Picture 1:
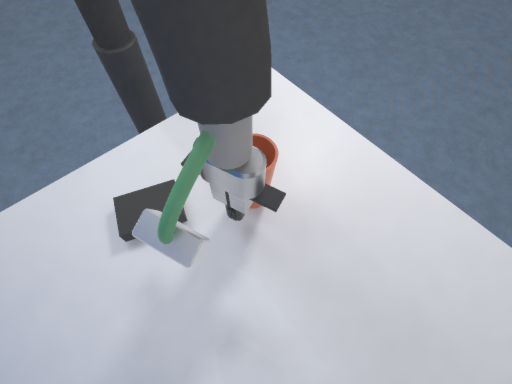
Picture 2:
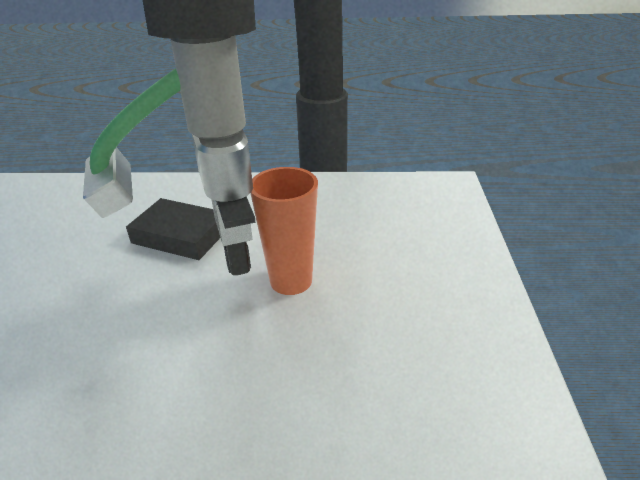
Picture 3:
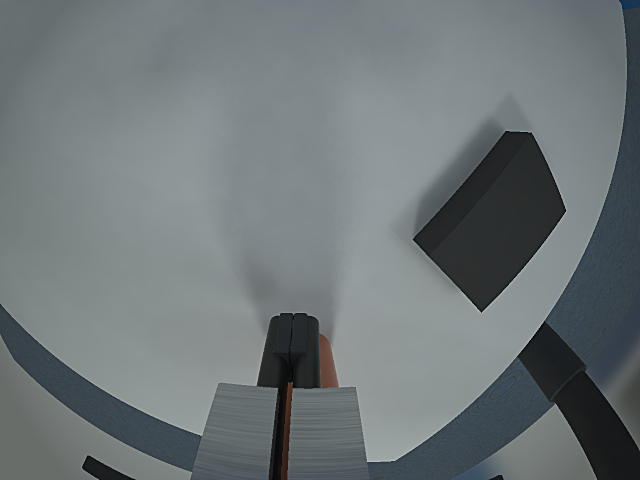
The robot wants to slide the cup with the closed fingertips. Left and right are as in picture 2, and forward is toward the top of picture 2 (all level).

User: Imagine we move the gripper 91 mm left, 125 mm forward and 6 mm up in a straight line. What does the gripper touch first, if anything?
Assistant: Nothing
